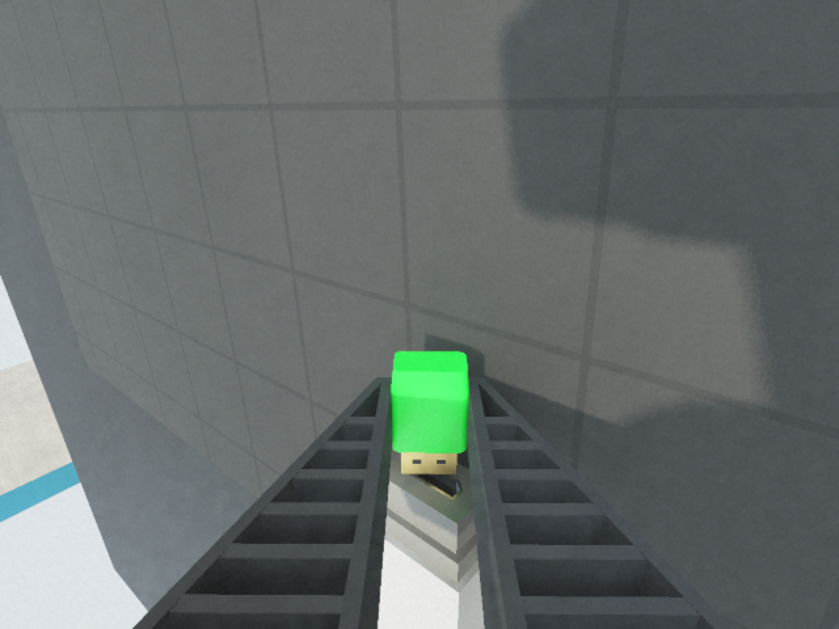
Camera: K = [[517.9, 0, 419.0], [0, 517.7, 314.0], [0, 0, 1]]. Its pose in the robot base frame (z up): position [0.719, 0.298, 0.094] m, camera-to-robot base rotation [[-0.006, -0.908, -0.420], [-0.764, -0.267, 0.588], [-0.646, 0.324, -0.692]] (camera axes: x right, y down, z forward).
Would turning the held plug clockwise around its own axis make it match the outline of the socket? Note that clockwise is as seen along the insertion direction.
Yes
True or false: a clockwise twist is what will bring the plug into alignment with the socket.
True
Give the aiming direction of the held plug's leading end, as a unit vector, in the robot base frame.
[-1.00, 0.02, -0.01]
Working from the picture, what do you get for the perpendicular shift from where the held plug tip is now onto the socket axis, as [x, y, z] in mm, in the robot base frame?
[0.0, -2.4, -0.1]
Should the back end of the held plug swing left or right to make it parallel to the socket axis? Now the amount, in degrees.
0 degrees
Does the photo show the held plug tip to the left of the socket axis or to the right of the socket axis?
Left
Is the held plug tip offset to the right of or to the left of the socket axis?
Left
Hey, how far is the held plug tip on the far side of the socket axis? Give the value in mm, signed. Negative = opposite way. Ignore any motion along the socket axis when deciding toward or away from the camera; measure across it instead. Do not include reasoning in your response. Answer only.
1
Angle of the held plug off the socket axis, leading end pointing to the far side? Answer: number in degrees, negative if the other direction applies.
1
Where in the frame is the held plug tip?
(428, 468)
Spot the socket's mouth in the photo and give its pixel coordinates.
(435, 478)
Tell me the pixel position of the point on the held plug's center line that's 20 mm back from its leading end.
(429, 405)
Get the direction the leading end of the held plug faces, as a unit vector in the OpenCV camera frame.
[0.00, 0.90, 0.44]
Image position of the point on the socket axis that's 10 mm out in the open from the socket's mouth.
(436, 448)
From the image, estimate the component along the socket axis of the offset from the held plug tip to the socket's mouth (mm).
2
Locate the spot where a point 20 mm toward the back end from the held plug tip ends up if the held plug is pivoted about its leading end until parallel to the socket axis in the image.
(429, 404)
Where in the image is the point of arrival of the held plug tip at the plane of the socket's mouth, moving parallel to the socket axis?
(428, 474)
